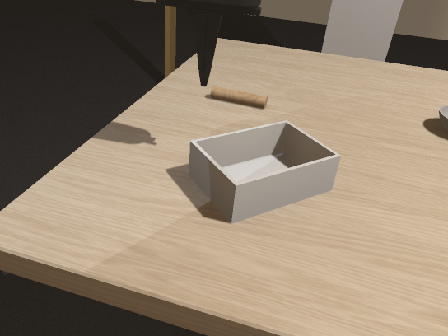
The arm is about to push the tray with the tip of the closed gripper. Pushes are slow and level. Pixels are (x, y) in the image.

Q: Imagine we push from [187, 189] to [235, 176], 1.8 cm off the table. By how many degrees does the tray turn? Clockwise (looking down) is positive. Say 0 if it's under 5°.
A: 0
